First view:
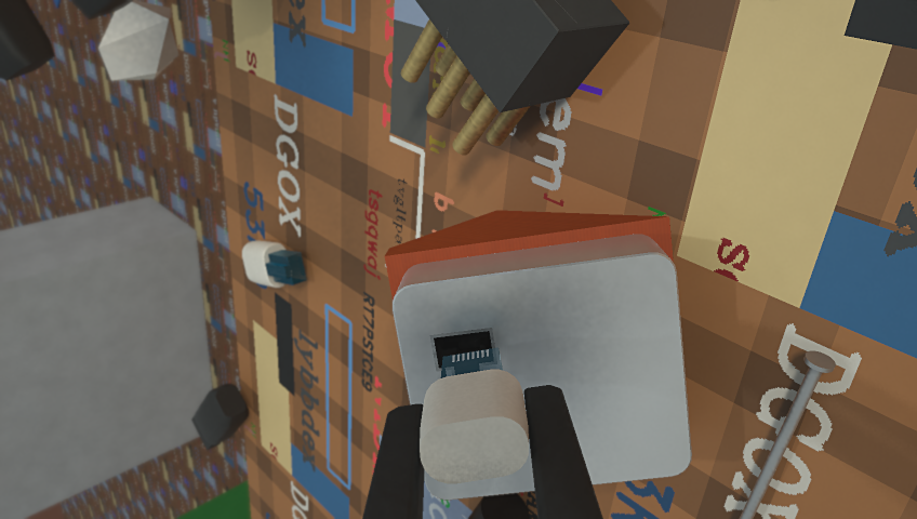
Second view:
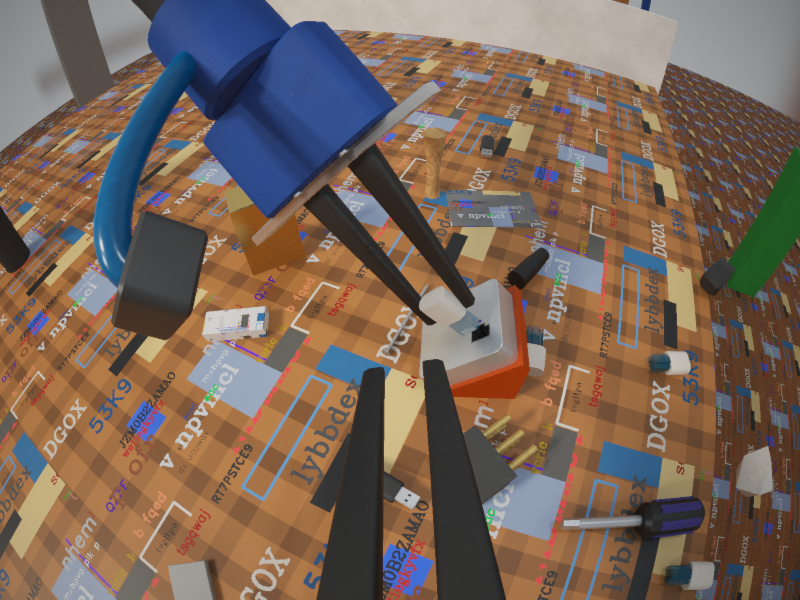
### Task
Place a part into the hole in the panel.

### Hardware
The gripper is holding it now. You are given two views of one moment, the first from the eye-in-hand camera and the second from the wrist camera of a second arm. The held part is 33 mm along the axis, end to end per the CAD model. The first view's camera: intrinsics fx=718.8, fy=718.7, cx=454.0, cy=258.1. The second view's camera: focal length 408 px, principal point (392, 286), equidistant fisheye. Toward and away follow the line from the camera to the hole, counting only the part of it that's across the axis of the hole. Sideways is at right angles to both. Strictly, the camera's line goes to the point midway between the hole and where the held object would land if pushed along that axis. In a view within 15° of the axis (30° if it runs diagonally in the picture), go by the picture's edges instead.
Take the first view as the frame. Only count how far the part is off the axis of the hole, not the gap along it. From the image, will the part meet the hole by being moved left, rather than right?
Yes
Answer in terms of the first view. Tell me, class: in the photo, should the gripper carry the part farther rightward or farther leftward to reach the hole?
It should carry it farther leftward.
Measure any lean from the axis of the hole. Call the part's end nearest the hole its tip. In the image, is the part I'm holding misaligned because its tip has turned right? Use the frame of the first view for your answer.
No
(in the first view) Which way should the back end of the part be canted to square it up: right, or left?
It should be canted left.
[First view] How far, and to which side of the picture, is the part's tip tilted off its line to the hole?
2.1° to the left
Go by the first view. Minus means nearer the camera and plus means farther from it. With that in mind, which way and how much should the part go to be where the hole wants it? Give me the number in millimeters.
-0.7 mm
